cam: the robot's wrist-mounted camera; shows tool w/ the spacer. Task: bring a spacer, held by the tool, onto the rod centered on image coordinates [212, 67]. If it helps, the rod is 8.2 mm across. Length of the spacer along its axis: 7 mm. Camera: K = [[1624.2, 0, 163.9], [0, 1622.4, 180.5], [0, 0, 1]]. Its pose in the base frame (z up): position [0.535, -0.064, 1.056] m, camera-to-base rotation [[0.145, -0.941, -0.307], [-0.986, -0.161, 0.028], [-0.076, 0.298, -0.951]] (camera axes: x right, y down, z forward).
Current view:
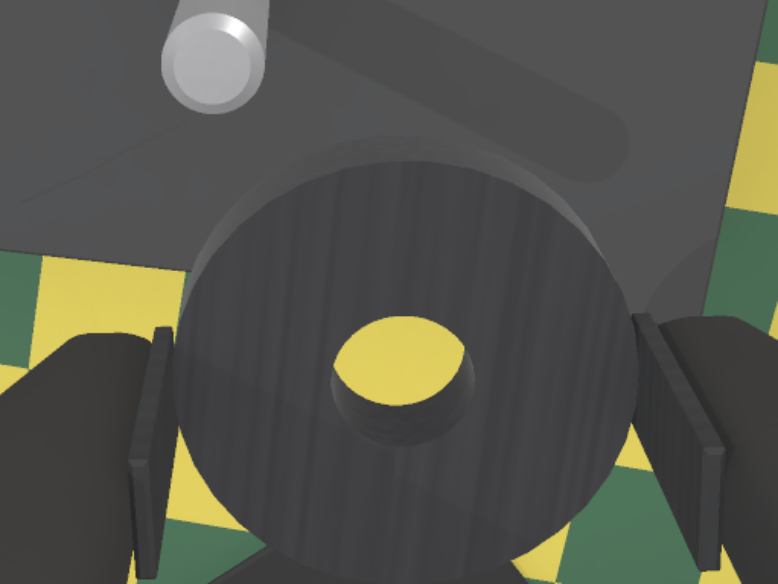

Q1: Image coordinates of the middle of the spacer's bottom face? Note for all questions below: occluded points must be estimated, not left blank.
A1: (396, 343)
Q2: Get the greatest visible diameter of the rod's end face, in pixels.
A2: 77 px
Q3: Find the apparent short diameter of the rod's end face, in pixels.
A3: 74 px
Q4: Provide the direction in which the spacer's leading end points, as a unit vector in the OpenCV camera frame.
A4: [0.07, -0.30, 0.95]
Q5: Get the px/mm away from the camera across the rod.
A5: 12.5
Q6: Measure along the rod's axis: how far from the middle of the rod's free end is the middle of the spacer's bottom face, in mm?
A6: Unclear from nearly end-on: about 0 to 10 mm. A look from the side would help.
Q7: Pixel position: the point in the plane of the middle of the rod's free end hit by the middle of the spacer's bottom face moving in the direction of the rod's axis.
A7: (390, 305)
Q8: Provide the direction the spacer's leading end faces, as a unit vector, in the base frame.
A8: [0.00, 0.00, -1.00]
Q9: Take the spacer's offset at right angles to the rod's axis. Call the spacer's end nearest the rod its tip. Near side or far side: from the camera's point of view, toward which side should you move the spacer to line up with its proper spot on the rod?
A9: Near side
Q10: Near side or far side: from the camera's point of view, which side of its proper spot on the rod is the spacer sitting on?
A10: Far side
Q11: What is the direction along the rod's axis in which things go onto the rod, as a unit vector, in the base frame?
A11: [0.00, 0.00, -1.00]
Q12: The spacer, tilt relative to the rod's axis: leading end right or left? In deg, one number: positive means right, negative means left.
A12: 0
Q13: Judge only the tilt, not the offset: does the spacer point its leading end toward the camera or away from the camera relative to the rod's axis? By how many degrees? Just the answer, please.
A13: 0°
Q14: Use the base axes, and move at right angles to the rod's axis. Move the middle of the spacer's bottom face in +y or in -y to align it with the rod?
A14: +y
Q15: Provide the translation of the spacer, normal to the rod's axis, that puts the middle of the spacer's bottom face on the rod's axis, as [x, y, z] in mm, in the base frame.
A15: [17.3, 17.4, 0.0]
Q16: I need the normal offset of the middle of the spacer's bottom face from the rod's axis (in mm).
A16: 25 mm
